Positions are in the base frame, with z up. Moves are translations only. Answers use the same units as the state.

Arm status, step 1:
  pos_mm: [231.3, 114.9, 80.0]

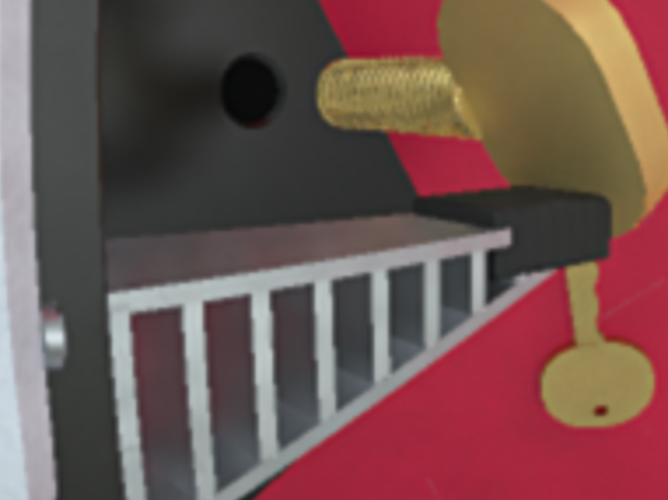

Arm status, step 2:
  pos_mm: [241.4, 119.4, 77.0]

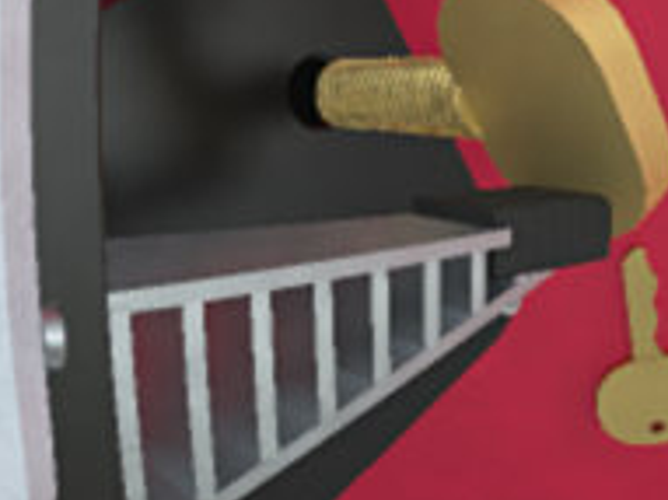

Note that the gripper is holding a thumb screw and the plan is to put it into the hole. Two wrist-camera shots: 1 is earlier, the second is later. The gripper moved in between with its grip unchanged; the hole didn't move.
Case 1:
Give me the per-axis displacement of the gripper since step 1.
[10.1, 4.5, -3.0]
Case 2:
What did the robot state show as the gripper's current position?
[241.4, 119.4, 77.0]
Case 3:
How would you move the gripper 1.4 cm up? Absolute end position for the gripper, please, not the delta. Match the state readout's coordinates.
[241.4, 119.4, 91.0]
